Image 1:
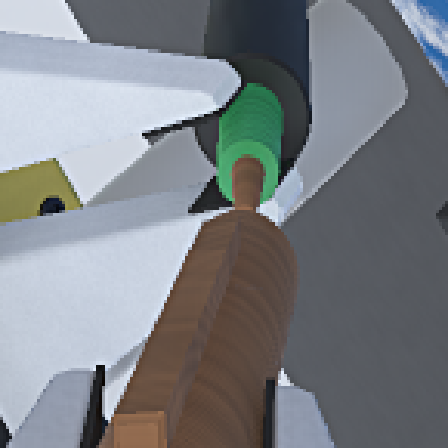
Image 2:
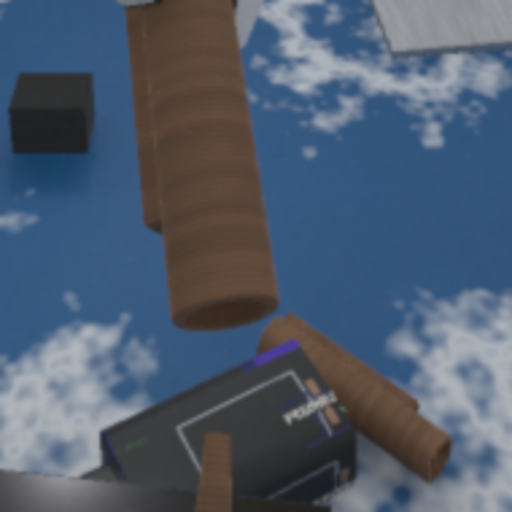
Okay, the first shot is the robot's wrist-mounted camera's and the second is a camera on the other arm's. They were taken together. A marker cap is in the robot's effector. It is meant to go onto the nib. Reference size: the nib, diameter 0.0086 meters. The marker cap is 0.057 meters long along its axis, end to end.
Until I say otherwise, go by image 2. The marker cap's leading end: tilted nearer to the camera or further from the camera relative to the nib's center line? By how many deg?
2 degrees nearer

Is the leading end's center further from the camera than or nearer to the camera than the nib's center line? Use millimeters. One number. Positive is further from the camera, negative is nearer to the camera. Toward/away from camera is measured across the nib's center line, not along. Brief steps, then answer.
Image 2: leading end at (226, 314), nib at (217, 435)
Image 1: leading end at (242, 274), nib at (245, 217)
Let g be the gap along the axis, d the offset away from image 2's camera, and s the offset to the right in image 2
s ≈ 0.1 mm
In image 2 it looks 11.5 mm out along the axis: 0.99 g - 0.15 d = 11.5
In image 1 it looks 0.1 mm across the axis (right is positive): 0.77 d + 0.64 s = 0.1
Solving: g = 11.6 mm, d = 0.0 mm
Answer: 0.0
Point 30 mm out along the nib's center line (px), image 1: (234, 383)
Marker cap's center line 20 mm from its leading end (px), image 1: (217, 350)
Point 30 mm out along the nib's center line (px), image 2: (234, 150)
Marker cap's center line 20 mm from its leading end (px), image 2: (204, 141)
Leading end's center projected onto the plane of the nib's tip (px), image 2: (219, 435)
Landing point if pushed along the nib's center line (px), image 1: (245, 218)

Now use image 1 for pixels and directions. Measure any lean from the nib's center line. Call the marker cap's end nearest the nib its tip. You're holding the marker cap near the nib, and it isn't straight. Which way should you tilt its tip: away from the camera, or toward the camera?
toward

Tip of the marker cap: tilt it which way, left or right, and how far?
6° to the left

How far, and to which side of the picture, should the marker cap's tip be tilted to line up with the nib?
6° to the left
